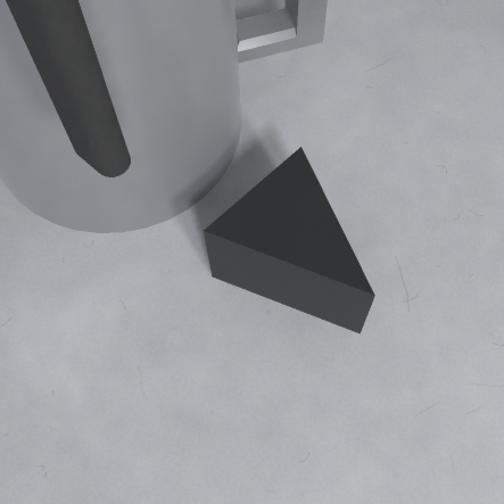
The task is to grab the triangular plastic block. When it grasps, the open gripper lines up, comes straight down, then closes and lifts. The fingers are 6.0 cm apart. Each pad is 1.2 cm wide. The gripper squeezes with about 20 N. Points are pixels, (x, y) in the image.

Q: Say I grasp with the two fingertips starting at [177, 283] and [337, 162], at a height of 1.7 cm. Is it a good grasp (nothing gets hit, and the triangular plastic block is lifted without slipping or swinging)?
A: Yes.
